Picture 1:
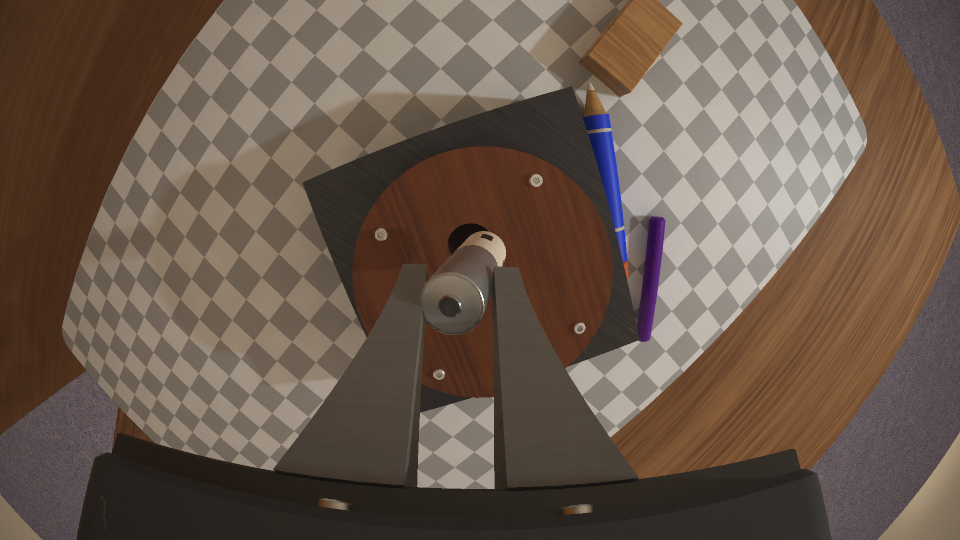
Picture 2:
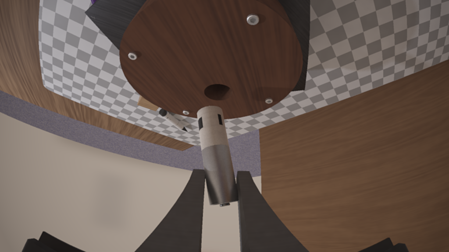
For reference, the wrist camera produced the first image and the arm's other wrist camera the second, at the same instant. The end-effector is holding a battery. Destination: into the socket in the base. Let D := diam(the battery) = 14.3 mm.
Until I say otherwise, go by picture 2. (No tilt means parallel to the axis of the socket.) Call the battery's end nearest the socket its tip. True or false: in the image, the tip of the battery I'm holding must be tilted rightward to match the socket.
True
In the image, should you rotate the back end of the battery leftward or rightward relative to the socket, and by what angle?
Leftward, 11°
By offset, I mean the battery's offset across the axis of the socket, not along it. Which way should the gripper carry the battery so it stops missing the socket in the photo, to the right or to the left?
It should carry it to the right.
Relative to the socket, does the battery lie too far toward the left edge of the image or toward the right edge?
It lies too far toward the left edge.
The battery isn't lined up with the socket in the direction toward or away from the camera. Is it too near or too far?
Too far
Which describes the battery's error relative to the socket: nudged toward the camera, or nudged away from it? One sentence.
It's nudged away from the camera.
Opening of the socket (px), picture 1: (470, 246)
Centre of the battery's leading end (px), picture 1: (484, 252)
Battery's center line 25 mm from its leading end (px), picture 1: (471, 273)
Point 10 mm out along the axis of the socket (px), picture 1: (471, 252)
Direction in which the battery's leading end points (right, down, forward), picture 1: [0.15, -0.26, 0.95]
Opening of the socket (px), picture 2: (218, 92)
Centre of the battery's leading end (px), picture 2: (209, 112)
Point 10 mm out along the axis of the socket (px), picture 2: (217, 107)
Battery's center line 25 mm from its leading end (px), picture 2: (216, 154)
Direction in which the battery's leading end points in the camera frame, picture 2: [-0.17, -0.89, 0.42]
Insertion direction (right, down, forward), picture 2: [0.02, -0.90, 0.43]
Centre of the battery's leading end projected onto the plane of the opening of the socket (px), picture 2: (211, 93)
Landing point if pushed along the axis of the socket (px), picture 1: (482, 244)
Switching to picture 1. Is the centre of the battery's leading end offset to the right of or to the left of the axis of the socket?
Right
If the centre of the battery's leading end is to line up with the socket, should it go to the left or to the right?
Left
